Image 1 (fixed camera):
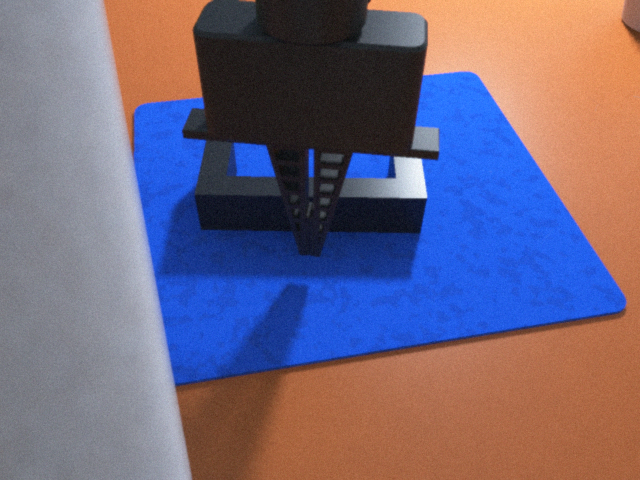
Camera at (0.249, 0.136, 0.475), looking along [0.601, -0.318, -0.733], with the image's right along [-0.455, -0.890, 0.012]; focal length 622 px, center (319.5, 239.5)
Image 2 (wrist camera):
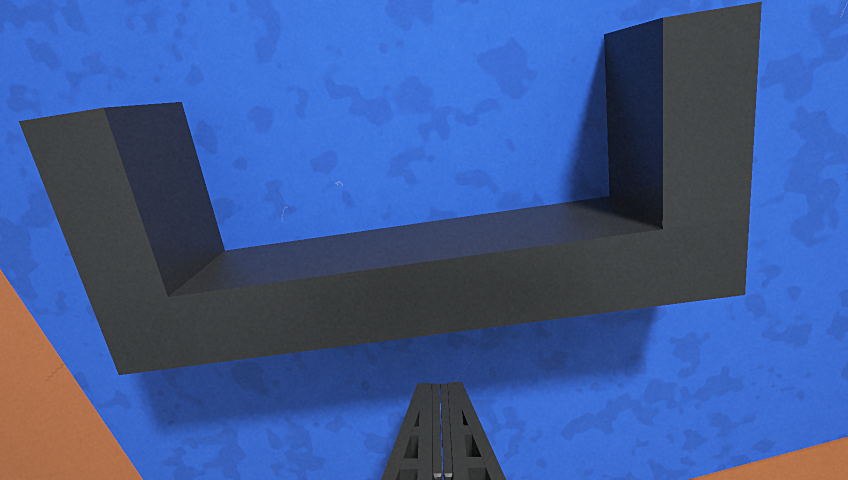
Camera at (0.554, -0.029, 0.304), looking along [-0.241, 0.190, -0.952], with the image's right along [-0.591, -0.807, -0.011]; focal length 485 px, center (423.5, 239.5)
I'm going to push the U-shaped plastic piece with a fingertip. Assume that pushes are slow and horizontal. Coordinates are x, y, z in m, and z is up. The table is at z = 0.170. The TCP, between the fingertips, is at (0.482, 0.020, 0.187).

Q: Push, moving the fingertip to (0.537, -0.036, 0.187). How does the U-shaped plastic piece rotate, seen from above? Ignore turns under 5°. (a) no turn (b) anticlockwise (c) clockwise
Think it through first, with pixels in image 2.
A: The push goes from (440, 402) to (493, 123).
In image 2, it goes mostly up.
The center of mass is at (409, 234).
The push's line passes right of the center of mass.
Pushing up, right of the center of mass, turns it counterclockwise.
Answer: b
